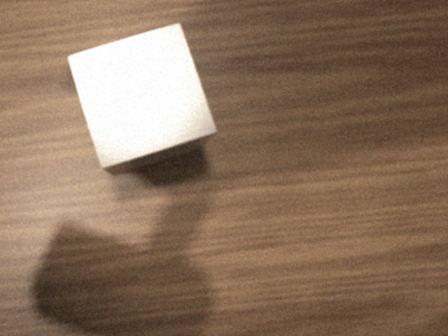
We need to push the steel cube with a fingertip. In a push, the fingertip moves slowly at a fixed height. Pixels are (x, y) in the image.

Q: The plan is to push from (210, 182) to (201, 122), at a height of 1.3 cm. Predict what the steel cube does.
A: It slides, and turns counterclockwise by about 35° (seen from above).
